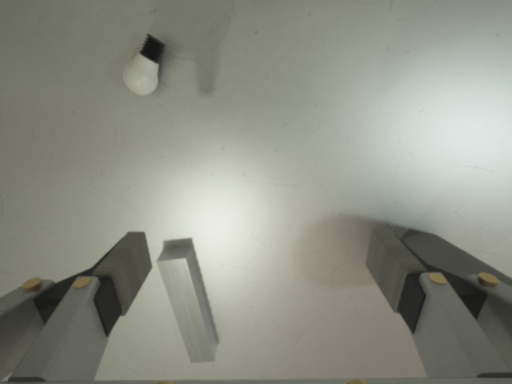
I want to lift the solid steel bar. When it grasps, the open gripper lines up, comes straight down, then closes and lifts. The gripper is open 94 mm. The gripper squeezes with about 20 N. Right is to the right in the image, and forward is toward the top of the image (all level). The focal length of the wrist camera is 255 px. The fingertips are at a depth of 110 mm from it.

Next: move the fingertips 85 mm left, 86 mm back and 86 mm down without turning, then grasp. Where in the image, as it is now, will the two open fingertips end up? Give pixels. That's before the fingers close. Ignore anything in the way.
[105, 273] and [213, 271]

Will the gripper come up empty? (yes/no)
no

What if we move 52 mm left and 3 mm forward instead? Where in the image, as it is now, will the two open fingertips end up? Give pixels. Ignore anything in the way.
[25, 243] and [245, 241]

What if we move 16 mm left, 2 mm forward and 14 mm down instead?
[126, 230] and [322, 227]

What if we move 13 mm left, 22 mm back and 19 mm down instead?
[144, 263] and [320, 261]

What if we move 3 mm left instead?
[141, 250] and [359, 247]

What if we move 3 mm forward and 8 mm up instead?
[140, 256] and [377, 253]

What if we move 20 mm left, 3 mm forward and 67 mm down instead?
[156, 185] and [297, 184]

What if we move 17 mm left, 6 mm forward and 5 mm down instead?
[113, 231] and [326, 229]

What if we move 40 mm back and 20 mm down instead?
[174, 288] and [341, 286]
